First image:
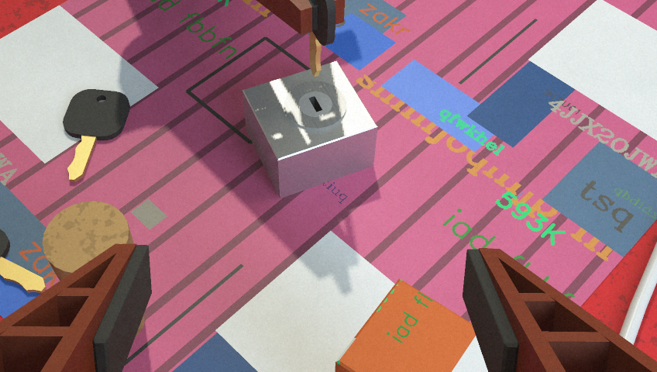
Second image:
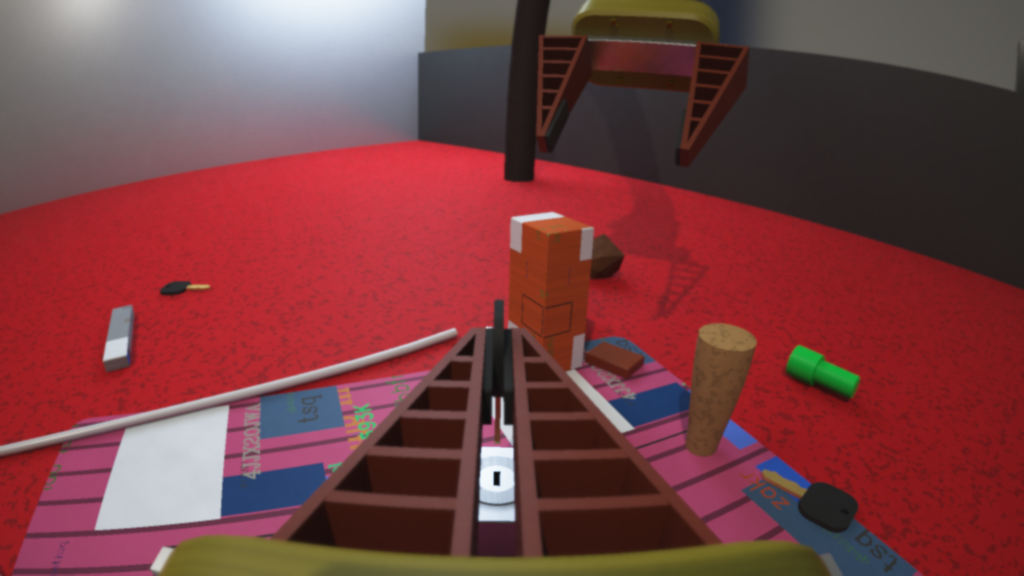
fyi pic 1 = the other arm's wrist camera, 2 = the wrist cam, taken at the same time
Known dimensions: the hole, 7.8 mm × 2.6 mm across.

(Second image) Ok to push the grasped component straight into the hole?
Yes. It's lined up and straight, so slide it straight in.
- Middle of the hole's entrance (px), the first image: [315, 104]
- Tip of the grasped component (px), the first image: [315, 74]
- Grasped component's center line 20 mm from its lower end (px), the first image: [315, 34]
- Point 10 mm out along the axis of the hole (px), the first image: [315, 86]
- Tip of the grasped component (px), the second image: [497, 442]
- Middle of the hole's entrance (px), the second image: [496, 478]
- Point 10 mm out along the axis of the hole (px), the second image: [497, 456]
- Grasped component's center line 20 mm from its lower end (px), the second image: [498, 390]
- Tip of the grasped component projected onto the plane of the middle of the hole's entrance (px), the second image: [497, 478]
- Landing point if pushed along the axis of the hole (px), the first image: [315, 103]
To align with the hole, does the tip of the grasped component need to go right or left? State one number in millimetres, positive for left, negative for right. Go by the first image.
0
